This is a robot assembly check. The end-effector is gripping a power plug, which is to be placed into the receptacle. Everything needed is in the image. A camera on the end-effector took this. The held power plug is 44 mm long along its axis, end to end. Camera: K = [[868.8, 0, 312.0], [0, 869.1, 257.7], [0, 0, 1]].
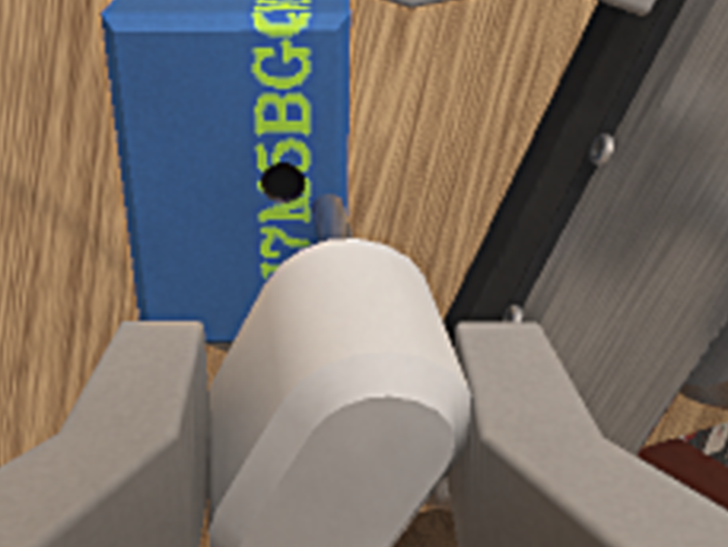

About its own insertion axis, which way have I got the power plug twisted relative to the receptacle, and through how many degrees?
Clockwise, through 26 degrees.
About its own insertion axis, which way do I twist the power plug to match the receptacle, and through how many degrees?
Counterclockwise, through 26 degrees.
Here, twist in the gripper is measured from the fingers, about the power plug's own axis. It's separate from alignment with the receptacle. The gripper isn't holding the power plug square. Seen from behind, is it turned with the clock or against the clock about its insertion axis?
It's turned with the clock.
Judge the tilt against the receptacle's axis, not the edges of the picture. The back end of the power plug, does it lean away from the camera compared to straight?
Yes
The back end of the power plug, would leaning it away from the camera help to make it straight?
No
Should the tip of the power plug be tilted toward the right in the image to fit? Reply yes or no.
yes
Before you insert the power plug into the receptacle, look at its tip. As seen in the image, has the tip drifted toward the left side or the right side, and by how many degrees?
The left side, 8 degrees
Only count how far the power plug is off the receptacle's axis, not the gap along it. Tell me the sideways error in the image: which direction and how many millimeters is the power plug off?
Right, 2 mm
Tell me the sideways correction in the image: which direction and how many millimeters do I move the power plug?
Left, 2 mm
